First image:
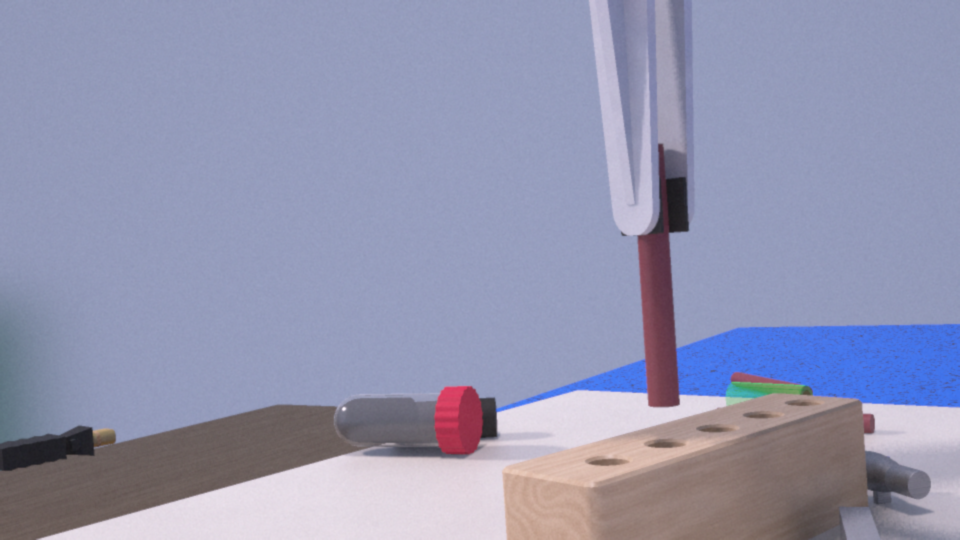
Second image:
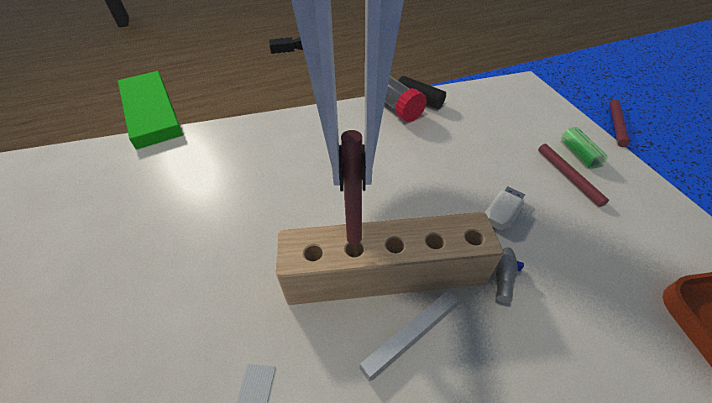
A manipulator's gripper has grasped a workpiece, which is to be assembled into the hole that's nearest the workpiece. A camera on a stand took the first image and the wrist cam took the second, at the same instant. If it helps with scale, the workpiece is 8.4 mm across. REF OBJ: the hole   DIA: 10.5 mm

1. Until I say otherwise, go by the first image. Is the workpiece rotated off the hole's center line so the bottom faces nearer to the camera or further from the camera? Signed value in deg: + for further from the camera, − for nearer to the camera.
0
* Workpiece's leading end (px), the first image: [664, 404]
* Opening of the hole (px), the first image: [666, 443]
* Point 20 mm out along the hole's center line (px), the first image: [661, 368]
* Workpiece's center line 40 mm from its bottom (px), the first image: [654, 254]
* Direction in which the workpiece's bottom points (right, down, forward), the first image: [0.07, 1.00, 0.02]
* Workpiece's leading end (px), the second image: [354, 238]
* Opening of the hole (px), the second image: [354, 248]
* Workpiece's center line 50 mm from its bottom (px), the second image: [352, 171]
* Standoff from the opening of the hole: 10.3 mm
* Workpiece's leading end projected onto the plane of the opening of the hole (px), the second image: [354, 248]
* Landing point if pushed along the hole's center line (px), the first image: [666, 443]
